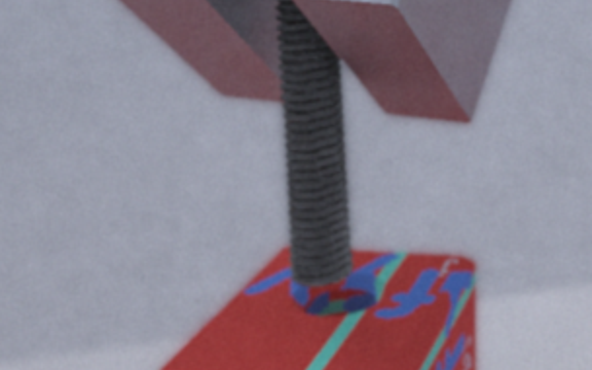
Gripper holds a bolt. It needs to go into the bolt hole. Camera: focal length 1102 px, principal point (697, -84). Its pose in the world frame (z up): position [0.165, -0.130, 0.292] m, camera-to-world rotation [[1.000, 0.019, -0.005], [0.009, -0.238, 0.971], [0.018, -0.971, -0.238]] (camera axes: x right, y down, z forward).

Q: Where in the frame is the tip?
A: (322, 274)
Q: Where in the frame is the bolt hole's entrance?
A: (340, 294)
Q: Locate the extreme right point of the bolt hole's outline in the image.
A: (376, 289)
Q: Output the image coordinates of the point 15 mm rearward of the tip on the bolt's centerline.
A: (312, 96)
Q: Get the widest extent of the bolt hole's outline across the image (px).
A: 73
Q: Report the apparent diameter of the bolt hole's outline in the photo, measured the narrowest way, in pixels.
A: 31
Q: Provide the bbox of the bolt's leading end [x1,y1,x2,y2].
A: [291, 260, 352, 287]
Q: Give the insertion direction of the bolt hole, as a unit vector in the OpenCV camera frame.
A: [-0.03, 0.99, 0.13]
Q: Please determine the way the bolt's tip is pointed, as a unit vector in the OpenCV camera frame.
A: [0.01, 0.99, 0.13]
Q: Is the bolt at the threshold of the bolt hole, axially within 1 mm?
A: No
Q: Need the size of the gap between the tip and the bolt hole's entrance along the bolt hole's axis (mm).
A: 3.0
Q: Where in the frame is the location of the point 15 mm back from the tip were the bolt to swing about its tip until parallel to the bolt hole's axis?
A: (319, 96)
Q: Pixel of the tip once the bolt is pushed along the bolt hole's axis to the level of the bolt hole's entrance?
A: (322, 308)
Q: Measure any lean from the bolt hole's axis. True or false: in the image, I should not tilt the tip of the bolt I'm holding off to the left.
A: False
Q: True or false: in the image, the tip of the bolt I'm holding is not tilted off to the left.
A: True
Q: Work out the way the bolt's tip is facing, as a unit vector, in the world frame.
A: [0.02, -0.10, -0.99]
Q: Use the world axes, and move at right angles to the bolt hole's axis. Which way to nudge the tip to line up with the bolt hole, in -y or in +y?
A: +y
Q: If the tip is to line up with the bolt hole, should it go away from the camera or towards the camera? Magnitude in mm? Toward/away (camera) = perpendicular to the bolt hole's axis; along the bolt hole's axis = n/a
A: 2.2 mm away
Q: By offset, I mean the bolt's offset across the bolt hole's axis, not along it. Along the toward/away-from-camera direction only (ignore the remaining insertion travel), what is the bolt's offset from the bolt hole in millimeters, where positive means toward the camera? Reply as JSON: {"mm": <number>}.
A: {"mm": 2.2}
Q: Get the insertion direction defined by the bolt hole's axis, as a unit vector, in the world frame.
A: [-0.01, -0.11, -0.99]
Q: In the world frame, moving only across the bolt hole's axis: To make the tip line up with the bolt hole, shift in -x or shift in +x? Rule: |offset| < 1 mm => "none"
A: none
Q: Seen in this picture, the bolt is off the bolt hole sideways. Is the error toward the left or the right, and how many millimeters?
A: Toward the left, 1.4 mm
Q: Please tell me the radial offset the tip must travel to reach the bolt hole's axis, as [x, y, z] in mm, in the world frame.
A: [0.6, 2.5, -0.3]
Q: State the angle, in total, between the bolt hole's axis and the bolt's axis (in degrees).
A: 2.0
